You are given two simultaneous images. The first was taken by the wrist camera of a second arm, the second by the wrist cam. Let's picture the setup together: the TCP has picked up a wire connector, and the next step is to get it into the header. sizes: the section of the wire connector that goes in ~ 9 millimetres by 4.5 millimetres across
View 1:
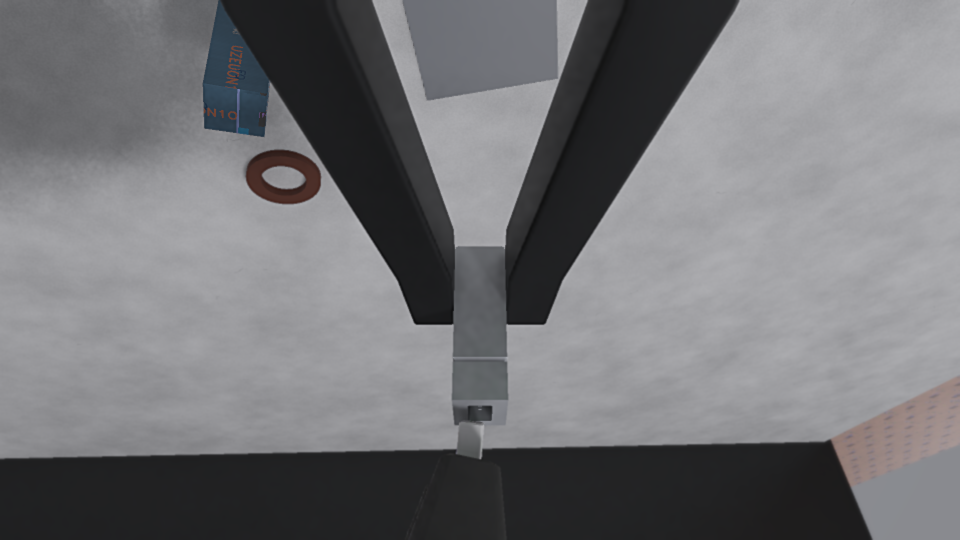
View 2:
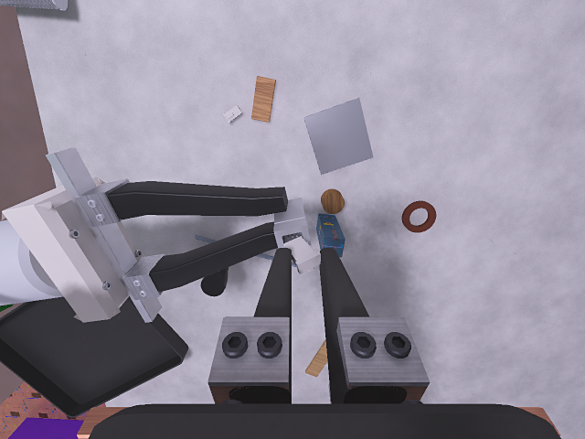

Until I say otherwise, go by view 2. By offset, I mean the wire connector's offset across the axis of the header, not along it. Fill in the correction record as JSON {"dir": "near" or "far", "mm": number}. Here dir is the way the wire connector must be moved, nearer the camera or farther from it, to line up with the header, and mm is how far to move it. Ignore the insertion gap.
{"dir": "near", "mm": 1.5}

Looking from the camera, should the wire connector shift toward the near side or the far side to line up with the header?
Near side

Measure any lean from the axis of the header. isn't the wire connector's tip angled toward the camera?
yes

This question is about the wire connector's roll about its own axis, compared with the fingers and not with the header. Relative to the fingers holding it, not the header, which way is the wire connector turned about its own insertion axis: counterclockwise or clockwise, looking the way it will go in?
Counterclockwise

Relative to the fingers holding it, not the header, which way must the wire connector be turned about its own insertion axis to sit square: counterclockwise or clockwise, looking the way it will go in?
Clockwise

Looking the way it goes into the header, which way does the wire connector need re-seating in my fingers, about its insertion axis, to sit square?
Clockwise

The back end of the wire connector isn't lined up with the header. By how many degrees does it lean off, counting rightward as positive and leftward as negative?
+21.0°
